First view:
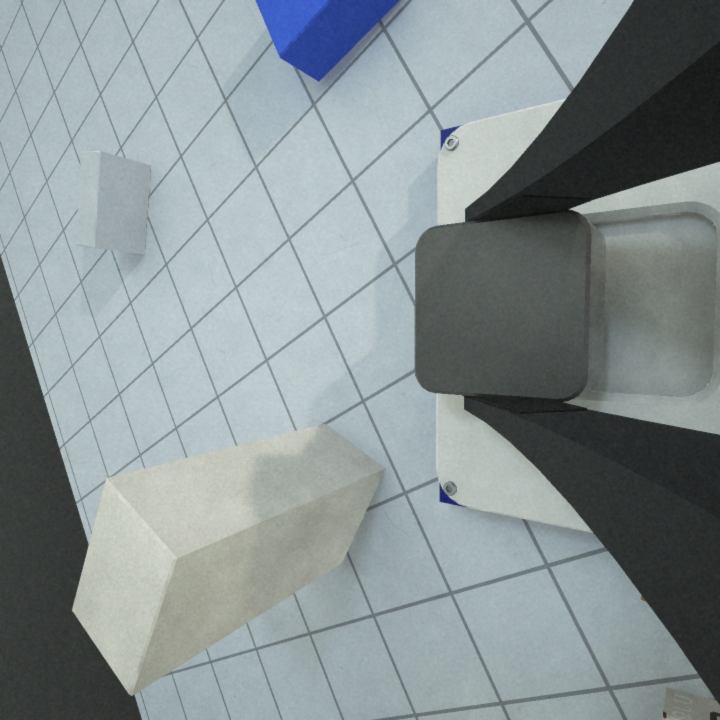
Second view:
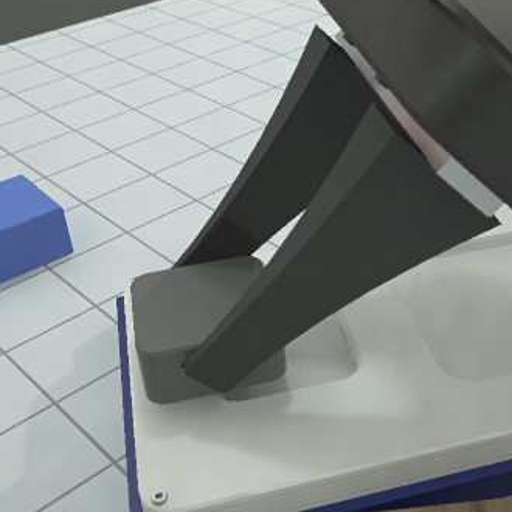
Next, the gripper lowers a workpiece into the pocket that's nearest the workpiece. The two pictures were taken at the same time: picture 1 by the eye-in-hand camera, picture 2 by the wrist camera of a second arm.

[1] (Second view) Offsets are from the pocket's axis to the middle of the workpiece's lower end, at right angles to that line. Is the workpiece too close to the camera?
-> Yes.
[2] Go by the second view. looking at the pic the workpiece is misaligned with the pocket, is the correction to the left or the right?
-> to the right
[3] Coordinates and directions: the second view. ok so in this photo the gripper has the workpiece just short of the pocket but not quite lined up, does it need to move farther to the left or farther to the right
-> farther to the right
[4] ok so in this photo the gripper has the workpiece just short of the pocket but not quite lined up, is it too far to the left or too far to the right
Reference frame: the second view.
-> too far to the left
